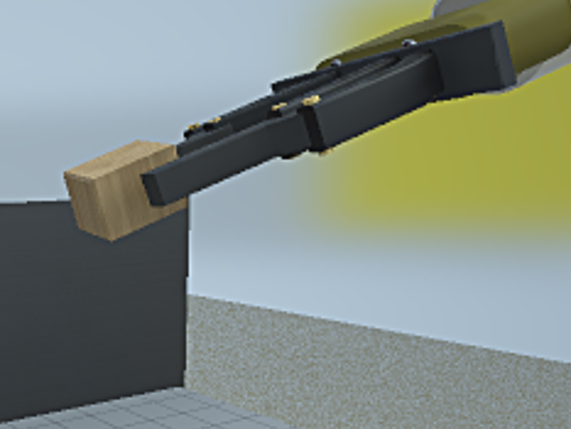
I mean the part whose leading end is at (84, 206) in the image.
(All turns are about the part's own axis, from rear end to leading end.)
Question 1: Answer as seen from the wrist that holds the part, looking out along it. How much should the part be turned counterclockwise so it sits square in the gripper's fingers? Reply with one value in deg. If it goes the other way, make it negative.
-10

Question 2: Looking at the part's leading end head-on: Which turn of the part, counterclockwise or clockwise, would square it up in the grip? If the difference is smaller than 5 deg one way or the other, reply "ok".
counterclockwise

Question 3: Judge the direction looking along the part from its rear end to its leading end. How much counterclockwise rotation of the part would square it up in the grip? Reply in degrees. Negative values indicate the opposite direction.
-10

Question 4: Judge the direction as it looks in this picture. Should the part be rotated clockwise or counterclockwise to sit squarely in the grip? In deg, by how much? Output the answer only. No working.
counterclockwise, 10 deg
